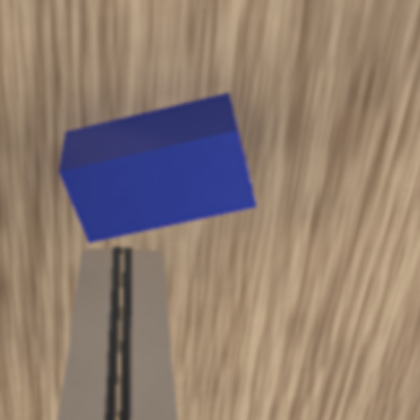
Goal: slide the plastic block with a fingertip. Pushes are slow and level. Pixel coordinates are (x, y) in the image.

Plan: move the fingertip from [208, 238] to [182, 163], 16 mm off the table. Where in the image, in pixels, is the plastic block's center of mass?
[158, 168]

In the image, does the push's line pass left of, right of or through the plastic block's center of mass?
Right of it

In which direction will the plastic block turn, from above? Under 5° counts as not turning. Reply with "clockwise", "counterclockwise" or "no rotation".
counterclockwise
